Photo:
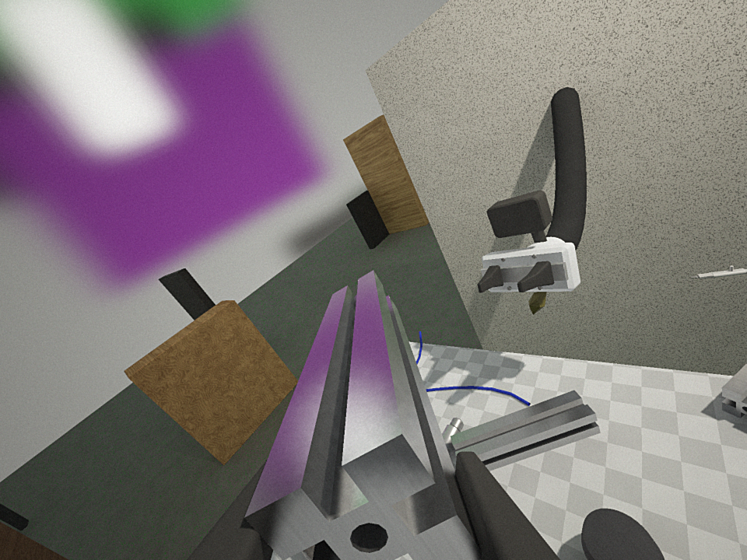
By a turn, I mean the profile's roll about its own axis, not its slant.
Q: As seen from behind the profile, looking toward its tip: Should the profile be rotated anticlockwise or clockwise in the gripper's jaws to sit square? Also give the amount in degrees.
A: Clockwise, 31 deg
